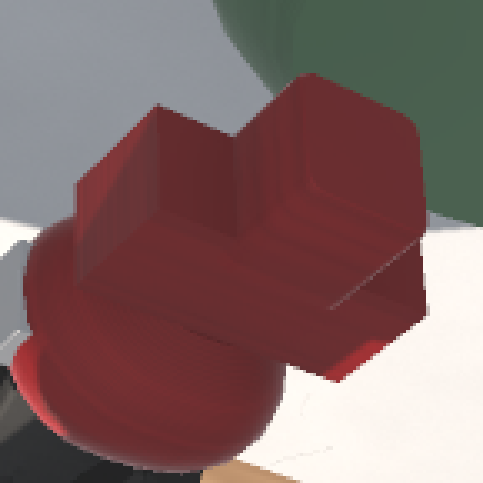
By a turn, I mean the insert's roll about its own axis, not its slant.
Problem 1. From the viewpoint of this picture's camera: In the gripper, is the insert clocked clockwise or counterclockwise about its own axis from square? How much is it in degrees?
Counterclockwise, 17°
